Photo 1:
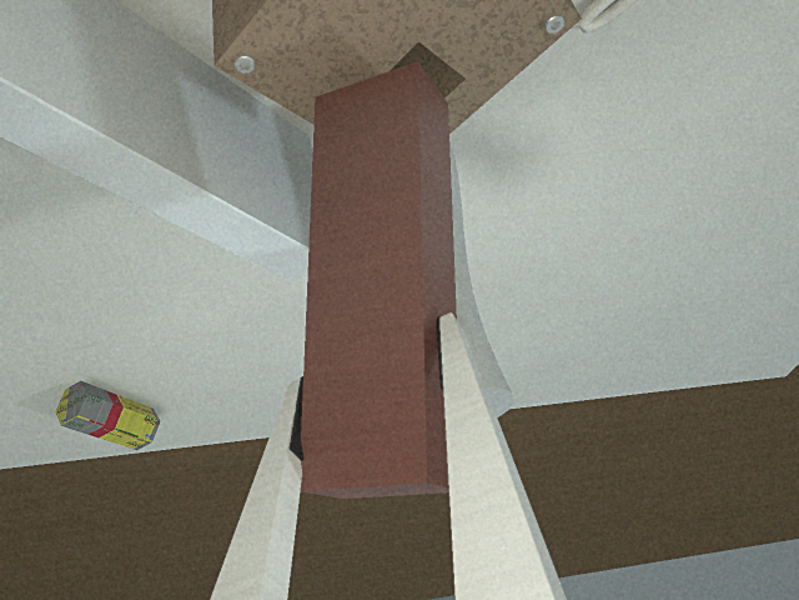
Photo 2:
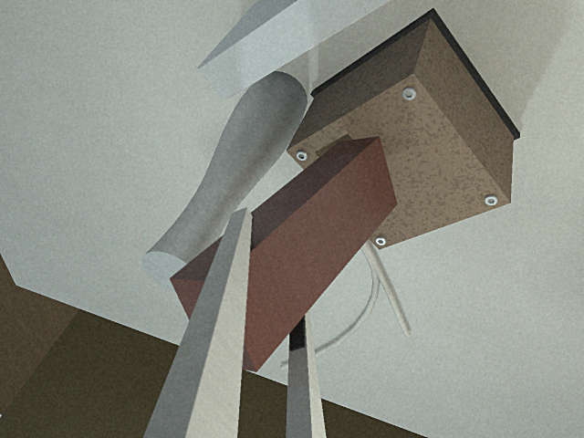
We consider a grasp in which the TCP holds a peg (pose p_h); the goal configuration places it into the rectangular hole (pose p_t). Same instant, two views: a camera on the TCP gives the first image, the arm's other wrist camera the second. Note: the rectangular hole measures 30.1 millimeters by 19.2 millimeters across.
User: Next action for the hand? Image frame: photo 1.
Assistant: Swing the peg's back end 11.8 deg right and 12.6 deg towards the camera, pivoting on its leading end. Twist it 17.5 deg counterclockwise, as seen from its back end. Shift the peg 6.1 mm right and 9.5 mm away from the camera. Then push it straight in.

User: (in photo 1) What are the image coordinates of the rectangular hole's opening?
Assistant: (404, 97)

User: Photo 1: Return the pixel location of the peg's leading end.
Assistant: (382, 100)

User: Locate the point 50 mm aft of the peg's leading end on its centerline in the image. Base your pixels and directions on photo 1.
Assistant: (382, 276)

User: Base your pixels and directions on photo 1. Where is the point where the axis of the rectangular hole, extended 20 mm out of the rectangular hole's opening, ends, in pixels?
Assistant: (417, 145)

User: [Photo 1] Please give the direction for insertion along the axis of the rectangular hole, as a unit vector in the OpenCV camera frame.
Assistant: [-0.17, -0.80, 0.57]

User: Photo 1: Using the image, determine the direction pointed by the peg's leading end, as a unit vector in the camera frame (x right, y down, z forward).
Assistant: [-0.01, -0.93, 0.36]

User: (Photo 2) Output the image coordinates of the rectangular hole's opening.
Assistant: (352, 167)

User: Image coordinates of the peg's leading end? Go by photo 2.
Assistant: (368, 172)

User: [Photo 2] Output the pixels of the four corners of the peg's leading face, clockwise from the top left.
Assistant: (338, 141), (379, 136), (397, 204), (357, 205)

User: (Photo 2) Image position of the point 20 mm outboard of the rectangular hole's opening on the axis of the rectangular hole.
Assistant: (341, 197)

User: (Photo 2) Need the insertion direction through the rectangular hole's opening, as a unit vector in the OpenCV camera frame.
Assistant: [0.31, -0.68, 0.66]

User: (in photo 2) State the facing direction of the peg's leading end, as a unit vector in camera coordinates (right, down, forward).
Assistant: [0.53, -0.48, 0.70]

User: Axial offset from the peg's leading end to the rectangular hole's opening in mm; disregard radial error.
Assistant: 10.1 mm

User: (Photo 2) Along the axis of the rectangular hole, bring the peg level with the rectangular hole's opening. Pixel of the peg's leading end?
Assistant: (373, 157)

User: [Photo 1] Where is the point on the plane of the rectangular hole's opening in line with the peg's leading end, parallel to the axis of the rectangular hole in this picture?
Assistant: (376, 76)

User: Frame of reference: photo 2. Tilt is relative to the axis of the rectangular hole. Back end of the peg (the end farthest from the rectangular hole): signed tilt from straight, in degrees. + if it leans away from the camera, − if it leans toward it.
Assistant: -7.3°

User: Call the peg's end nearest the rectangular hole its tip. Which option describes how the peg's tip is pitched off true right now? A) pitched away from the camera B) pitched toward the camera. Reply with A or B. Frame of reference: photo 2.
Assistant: A

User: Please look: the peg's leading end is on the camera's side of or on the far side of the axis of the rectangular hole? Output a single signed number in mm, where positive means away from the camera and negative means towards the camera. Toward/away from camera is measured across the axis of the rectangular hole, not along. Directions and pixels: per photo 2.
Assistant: -8.9

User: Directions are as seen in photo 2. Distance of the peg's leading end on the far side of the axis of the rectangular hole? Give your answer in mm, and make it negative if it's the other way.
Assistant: -8.9
